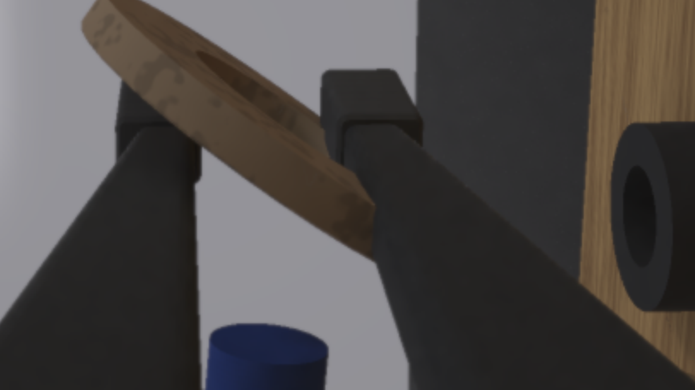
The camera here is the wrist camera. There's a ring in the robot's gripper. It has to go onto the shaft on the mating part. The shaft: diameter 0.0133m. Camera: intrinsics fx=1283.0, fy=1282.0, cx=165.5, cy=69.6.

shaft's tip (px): (268, 342)
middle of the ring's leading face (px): (261, 149)
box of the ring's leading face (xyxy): [79, 21, 443, 288]
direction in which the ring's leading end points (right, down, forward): [-0.57, 0.81, 0.12]
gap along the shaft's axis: 22 mm
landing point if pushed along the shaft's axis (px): (244, 339)

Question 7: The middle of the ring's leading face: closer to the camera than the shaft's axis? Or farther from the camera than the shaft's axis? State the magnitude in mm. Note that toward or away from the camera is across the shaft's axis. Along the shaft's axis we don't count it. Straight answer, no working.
0 mm

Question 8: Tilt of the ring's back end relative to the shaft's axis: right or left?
right

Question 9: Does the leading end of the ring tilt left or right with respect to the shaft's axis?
left
